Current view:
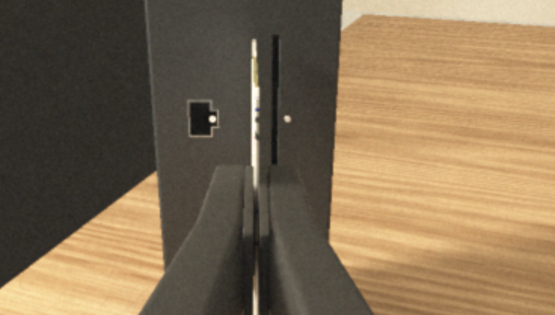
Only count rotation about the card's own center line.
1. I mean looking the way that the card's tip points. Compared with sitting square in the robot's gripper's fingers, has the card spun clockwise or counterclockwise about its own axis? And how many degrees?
0.0 degrees
